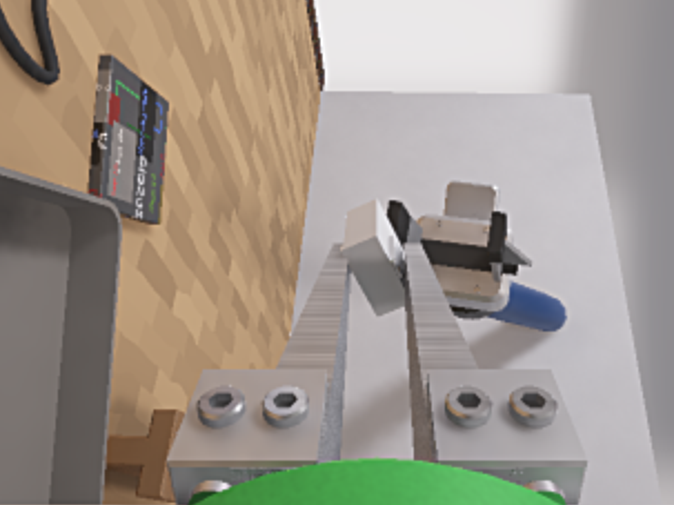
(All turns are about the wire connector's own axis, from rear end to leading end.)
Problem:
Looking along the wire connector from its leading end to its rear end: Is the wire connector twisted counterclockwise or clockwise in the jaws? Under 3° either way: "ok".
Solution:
clockwise
